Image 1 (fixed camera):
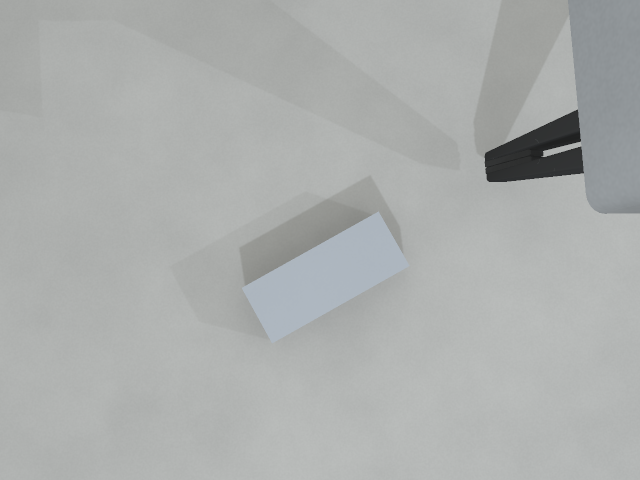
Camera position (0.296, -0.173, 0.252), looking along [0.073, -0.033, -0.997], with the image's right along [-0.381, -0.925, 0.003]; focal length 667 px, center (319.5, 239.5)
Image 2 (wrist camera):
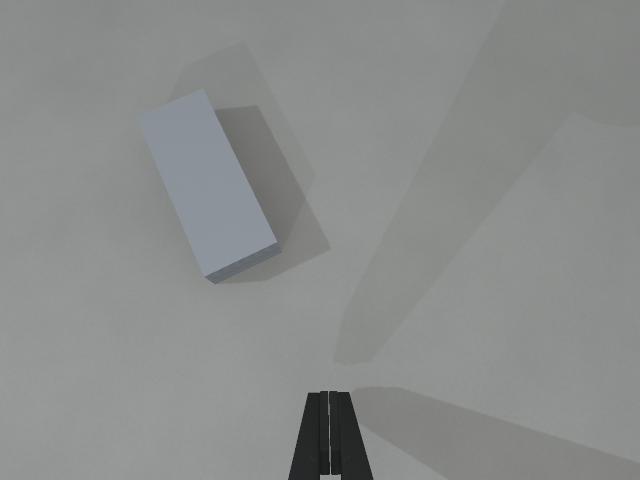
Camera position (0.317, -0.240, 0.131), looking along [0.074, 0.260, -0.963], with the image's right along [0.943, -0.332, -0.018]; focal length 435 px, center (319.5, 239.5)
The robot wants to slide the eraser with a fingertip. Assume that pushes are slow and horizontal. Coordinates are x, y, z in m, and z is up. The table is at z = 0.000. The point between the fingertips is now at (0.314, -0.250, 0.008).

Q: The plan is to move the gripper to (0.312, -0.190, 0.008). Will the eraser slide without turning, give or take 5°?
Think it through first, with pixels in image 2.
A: The push goes from (328, 401) to (254, 204).
In image 2, it goes mostly up.
The center of mass is at (208, 184).
The push's line passes right of the center of mass.
Pushing up, right of the center of mass, turns it counterclockwise.
Answer: No.
